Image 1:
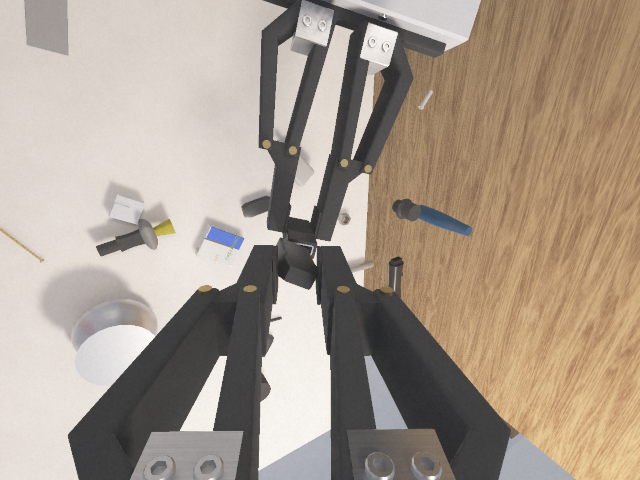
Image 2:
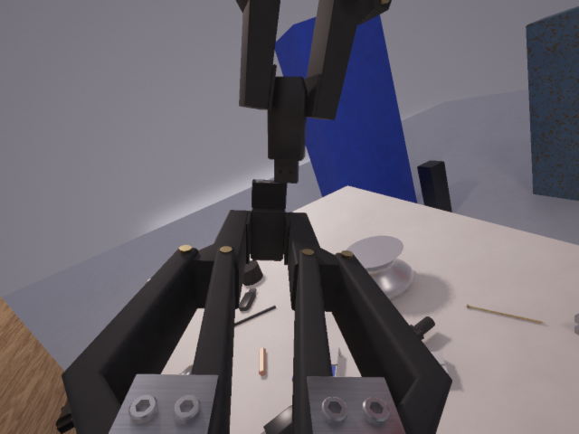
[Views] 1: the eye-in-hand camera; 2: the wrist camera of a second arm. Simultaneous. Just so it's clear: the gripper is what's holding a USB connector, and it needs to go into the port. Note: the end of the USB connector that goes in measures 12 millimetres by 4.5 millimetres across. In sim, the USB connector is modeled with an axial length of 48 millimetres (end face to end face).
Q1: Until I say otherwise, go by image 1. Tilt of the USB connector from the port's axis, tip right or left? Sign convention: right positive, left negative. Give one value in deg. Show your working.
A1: Tip at (287, 244)
30 mm back along its center line: (294, 263)
If it were straight, that would be at (291, 267)
The difference has a component of 4.3 px right
At about 2.01 px/mm, that's 4.3 / 2.01 = 2.1 mm
Its tail end leans asin(2.1 / 30) = 4° that way, so its tip points left
Answer: -4
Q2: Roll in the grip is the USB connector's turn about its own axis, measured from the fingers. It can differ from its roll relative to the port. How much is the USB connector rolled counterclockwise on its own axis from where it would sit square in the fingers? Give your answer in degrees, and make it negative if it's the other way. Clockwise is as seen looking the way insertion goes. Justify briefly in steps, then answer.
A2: Across its tip, its midline runs from (278, 240) to (296, 247)
Square in the fingers, that would run from (277, 244) to (297, 243)
So it's rolled about 25° clockwise
Answer: -25
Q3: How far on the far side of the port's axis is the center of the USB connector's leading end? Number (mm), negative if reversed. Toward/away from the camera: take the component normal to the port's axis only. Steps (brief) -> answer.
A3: Image 1: tip at (287, 244), port at (301, 248)
Image 2: tip at (286, 182), port at (269, 181)
Let g be the gap along the axis, d the offset away from image 1's camera, and s the offset to the right in image 1
s ≈ -7.2 mm
In image 1 it looks -4.6 mm out along the axis: 0.41 g + 0.91 d + 0.04 s = -4.6
In image 2 it looks 0.2 mm out along the axis: 0.98 g + 0.16 d - 0.07 s = 0.2
Solving: g = 0.5 mm, d = -5.0 mm
Answer: -5.0
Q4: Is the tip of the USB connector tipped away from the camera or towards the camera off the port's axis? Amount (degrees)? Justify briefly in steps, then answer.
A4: If it were straight, the USB connector would be seen about 23° from end-on
It's seen about 20° from end-on
Its tail end leans 23 - 20 = 3° towards the camera, so its tip points away from the camera
Answer: away, 3 deg
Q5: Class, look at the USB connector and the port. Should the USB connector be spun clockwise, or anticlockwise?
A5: anticlockwise
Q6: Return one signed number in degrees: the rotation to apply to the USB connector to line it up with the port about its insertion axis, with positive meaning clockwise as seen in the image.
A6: -13
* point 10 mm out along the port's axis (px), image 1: (303, 256)
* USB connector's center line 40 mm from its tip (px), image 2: (287, 97)
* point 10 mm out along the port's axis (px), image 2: (270, 162)
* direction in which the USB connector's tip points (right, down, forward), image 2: [-0.01, 0.91, 0.40]
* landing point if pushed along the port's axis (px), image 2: (286, 182)
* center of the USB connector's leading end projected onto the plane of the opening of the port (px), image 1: (287, 243)
